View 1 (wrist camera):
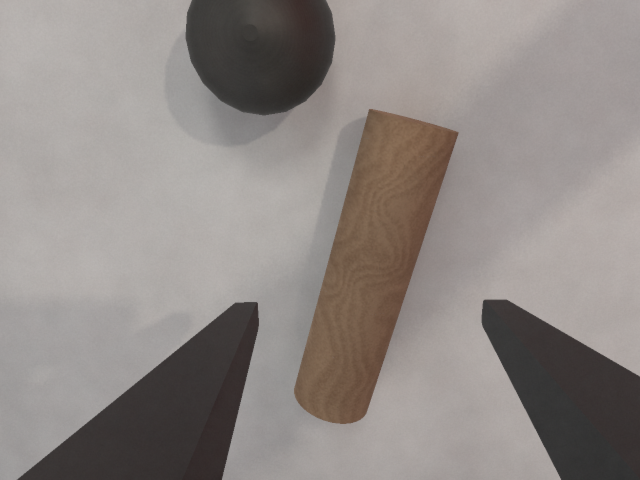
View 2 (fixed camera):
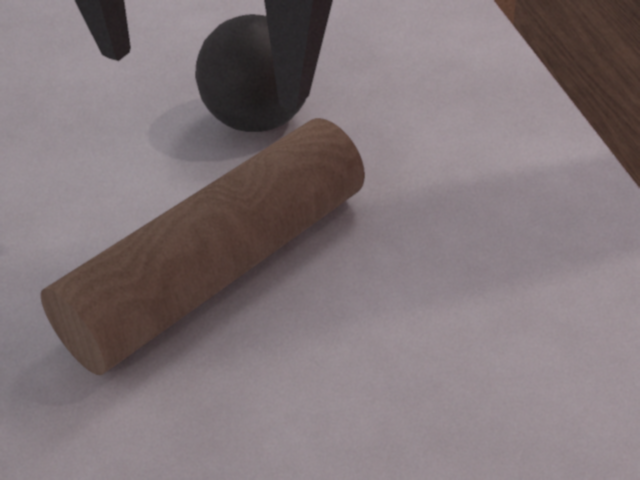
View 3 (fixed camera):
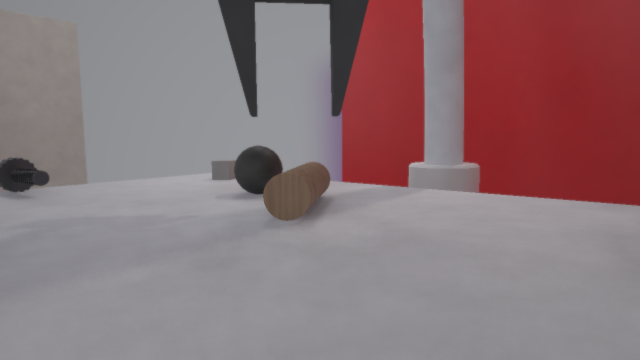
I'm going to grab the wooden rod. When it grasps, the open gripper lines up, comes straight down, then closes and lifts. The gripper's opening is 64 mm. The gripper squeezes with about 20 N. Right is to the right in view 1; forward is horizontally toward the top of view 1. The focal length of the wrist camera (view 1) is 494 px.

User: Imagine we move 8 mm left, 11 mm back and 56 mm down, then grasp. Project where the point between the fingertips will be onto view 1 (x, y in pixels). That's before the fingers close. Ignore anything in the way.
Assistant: [339, 273]

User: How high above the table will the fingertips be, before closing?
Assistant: 20 mm

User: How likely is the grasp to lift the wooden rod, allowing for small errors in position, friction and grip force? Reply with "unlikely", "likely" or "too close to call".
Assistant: too close to call
